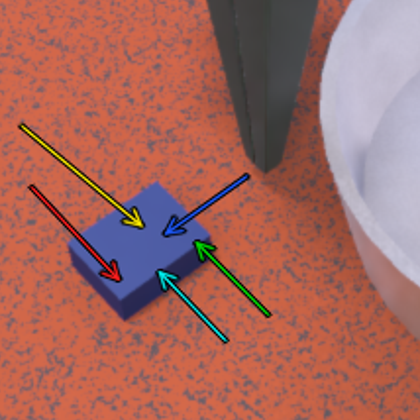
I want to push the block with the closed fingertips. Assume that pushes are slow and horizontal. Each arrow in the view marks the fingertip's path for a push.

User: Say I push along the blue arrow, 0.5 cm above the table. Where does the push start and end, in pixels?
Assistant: From [246, 176] to [166, 233]

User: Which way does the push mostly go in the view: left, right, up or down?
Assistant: left

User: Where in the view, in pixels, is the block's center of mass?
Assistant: [140, 250]

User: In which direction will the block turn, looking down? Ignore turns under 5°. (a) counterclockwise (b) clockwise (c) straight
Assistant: c
